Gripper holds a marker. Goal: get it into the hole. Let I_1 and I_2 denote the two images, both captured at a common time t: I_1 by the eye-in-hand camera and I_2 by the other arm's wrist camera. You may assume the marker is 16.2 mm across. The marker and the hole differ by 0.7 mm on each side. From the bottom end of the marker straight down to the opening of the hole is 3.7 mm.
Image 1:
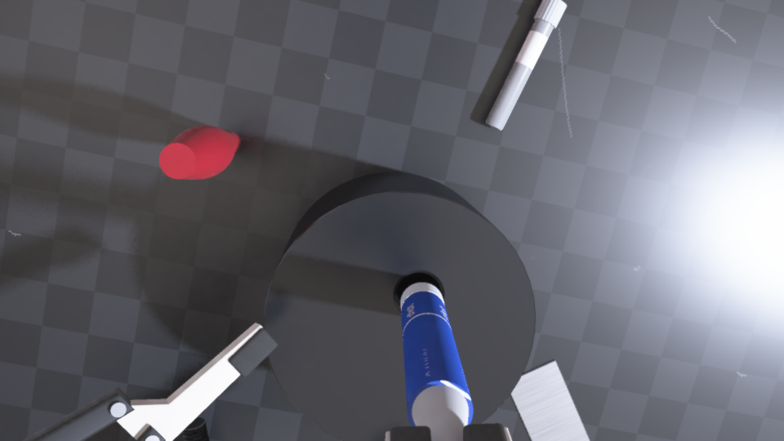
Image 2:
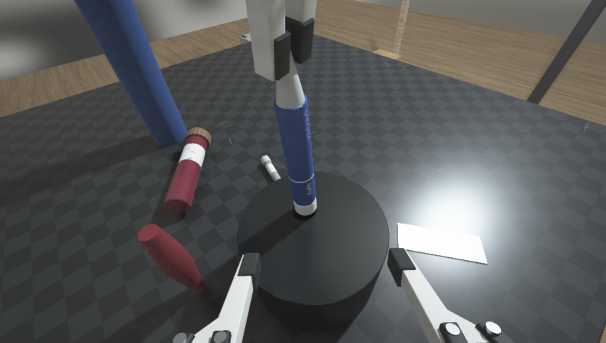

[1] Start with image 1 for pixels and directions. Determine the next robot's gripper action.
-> Swing the marker's rear end 3° right, pivoting on its leading end. Move the marker 0.2 cm toward the camera. Then guide it straight in.
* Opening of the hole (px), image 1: [418, 295]
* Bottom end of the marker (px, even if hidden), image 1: [421, 302]
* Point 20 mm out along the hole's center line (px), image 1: [424, 311]
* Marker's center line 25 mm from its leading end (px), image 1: [425, 324]
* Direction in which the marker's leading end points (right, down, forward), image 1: [-0.01, -0.18, 0.98]
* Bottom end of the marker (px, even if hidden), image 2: [305, 206]
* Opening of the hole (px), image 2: [303, 209]
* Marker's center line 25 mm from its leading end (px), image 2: [302, 185]
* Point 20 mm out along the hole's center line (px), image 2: [302, 192]
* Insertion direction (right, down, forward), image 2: [0.05, 0.70, 0.71]
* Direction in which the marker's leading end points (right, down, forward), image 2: [0.09, 0.67, 0.73]
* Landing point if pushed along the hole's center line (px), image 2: [305, 209]
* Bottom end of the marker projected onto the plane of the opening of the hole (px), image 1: [420, 299]

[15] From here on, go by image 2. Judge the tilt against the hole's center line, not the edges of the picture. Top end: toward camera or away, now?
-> toward

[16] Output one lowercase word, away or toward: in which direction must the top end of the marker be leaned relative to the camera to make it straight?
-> away
